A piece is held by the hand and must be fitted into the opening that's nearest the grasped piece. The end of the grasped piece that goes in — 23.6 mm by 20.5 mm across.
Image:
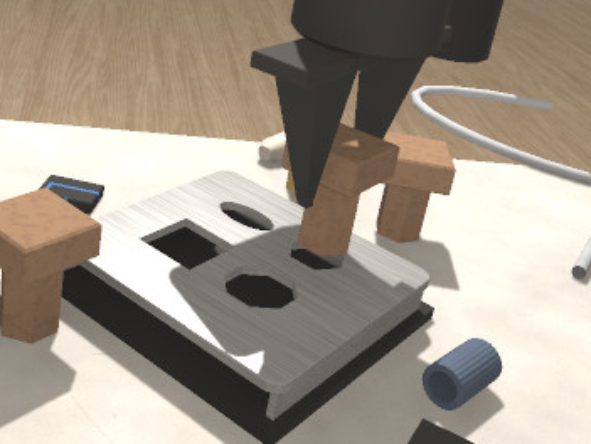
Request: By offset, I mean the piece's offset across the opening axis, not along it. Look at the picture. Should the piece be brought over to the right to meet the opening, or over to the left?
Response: left
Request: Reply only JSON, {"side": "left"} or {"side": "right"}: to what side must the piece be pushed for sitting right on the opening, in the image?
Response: {"side": "left"}
